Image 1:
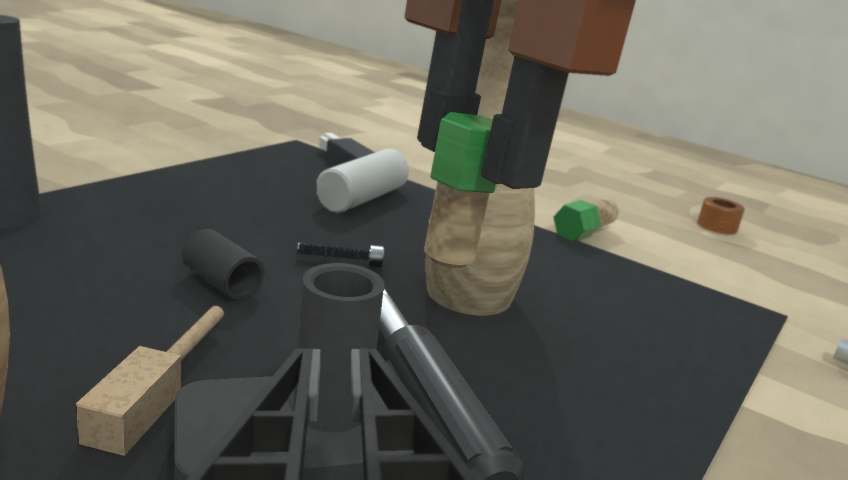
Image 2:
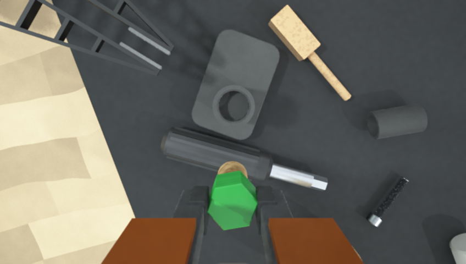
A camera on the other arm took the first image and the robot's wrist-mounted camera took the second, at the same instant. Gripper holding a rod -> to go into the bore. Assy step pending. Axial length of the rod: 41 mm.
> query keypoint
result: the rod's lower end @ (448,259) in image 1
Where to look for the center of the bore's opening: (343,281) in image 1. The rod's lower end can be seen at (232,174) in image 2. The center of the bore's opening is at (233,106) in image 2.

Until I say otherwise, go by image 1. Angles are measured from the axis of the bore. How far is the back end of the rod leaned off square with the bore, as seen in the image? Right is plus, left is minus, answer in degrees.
2°
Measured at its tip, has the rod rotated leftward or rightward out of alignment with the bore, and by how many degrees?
Leftward, 2°
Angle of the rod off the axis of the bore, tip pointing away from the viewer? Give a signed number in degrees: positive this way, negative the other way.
-2
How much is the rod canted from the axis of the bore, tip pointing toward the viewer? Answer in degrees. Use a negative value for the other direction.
2
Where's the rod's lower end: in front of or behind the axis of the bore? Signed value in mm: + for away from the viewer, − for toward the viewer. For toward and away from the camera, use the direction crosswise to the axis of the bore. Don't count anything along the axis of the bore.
21
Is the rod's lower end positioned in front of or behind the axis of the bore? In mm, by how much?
behind, 21 mm
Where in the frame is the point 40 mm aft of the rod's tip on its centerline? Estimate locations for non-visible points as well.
(476,125)
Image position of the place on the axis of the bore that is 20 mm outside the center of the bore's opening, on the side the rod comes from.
(351,210)
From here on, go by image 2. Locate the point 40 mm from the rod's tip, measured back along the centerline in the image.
(232,206)
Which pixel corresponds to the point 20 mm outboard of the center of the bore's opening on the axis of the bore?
(233,108)
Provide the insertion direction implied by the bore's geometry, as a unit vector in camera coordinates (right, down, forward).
[0.00, -0.12, 0.99]
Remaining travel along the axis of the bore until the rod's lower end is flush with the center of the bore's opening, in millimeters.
0 mm
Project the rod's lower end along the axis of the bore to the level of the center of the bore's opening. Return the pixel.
(232,173)
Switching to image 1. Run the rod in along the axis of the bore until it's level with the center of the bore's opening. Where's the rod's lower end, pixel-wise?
(448,261)
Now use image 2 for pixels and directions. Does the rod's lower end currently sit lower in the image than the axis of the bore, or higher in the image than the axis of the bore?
lower
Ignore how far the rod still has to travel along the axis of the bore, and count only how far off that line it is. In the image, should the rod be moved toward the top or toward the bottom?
Top
